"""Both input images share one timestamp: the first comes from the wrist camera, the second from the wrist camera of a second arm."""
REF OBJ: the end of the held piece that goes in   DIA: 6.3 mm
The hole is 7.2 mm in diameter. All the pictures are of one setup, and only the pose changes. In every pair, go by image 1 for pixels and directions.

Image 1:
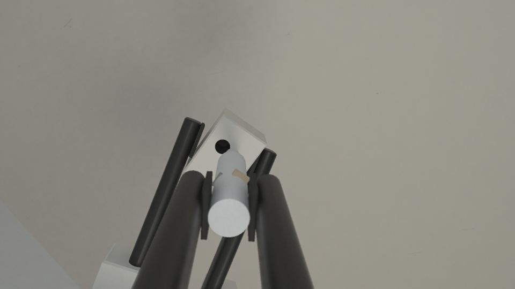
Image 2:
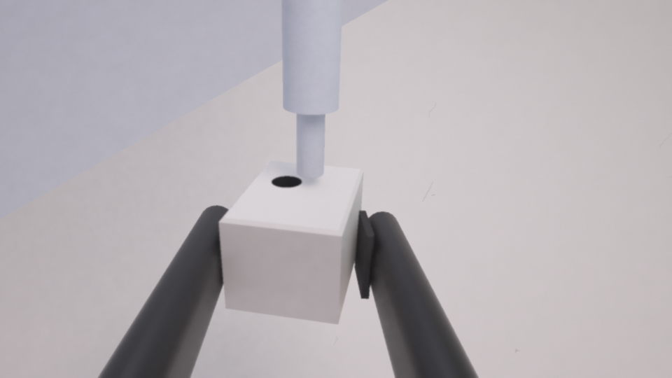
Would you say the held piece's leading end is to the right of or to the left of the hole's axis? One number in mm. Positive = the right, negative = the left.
+4.5
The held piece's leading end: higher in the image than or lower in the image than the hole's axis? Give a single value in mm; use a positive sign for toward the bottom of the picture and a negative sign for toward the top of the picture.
+3.2
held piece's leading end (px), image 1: (232, 154)
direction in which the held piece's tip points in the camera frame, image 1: [-0.04, -0.26, 0.97]

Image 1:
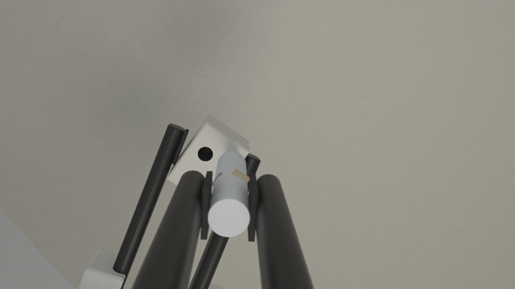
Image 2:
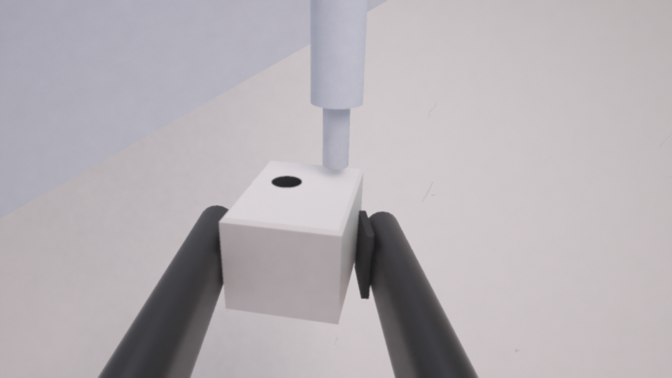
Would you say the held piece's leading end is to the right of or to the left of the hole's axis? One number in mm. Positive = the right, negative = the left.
+12.4
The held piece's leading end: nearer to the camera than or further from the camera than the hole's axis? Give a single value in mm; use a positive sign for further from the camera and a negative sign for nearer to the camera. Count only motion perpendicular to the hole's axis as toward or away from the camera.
-2.1
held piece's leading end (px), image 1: (232, 154)
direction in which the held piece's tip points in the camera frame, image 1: [-0.04, -0.26, 0.97]

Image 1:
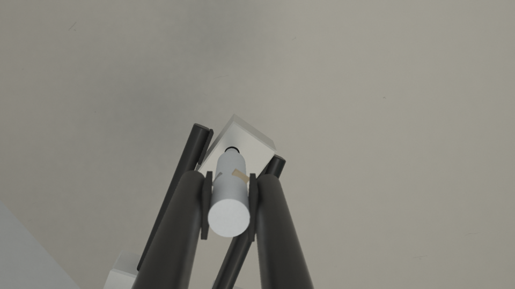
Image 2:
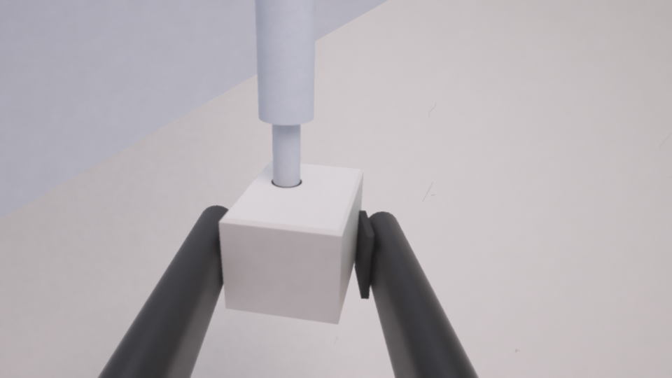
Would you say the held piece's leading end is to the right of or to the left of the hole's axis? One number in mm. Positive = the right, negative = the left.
-0.1
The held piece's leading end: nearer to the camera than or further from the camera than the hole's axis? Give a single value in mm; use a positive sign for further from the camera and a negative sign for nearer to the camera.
+0.4
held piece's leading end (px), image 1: (231, 154)
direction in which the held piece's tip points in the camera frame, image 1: [-0.05, -0.26, 0.97]

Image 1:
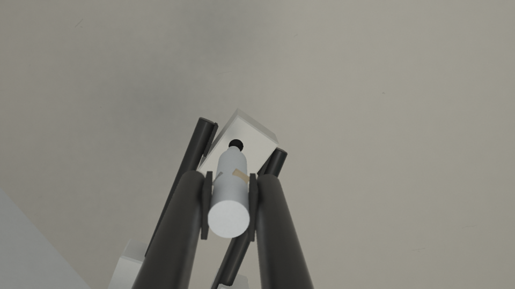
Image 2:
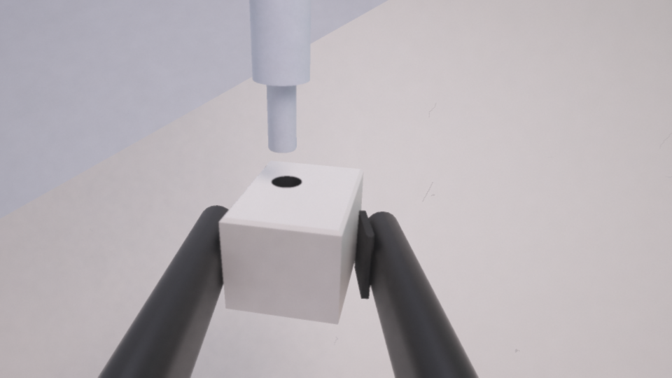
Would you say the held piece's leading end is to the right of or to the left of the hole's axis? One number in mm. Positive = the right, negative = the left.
-1.2
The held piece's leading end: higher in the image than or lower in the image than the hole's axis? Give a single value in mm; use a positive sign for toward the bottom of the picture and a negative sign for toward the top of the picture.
+0.7
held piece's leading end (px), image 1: (233, 152)
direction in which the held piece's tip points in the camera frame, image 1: [-0.03, -0.28, 0.96]

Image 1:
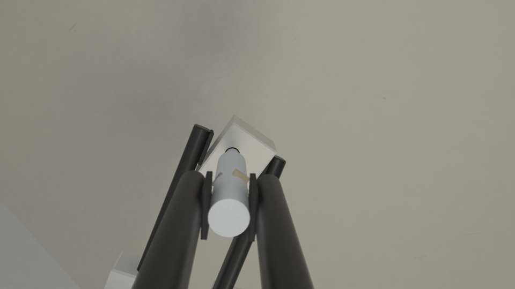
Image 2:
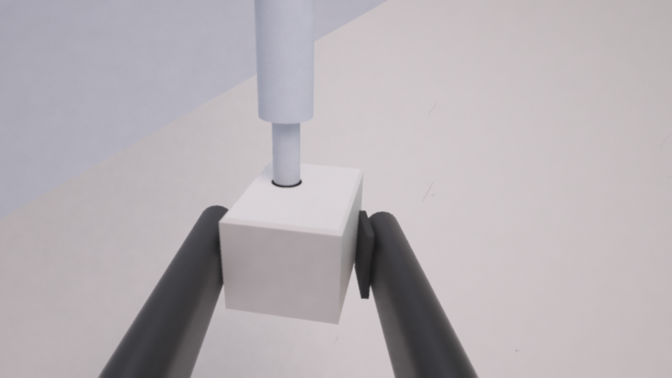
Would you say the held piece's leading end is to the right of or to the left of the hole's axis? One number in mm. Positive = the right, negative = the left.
0.0
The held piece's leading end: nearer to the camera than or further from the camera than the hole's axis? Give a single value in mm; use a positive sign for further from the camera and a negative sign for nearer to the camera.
0.0
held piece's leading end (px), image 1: (232, 154)
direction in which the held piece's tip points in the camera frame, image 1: [-0.04, -0.26, 0.97]
